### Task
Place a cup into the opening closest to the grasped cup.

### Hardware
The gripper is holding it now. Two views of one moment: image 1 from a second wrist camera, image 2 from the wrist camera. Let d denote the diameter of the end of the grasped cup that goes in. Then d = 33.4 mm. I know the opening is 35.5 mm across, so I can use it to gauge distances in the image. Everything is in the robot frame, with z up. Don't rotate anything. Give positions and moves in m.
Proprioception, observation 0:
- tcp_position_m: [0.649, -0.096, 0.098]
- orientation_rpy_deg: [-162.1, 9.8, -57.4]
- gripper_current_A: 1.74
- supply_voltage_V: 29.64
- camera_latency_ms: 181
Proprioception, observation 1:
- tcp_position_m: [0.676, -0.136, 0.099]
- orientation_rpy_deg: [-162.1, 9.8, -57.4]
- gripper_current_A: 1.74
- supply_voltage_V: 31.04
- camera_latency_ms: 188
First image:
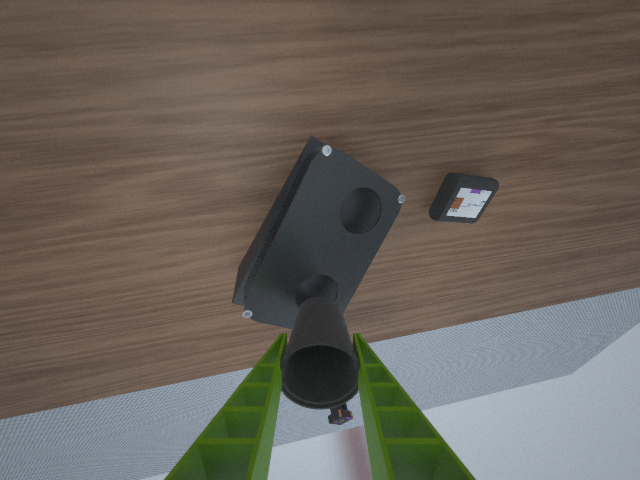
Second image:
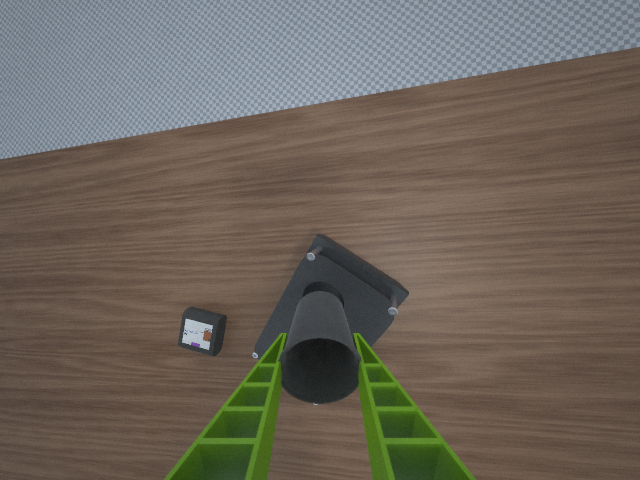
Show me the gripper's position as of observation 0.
[0.649, -0.096, 0.098]
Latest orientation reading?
[-162.1, 9.8, -57.4]
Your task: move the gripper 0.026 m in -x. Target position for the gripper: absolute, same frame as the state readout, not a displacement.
[0.650, -0.136, 0.099]
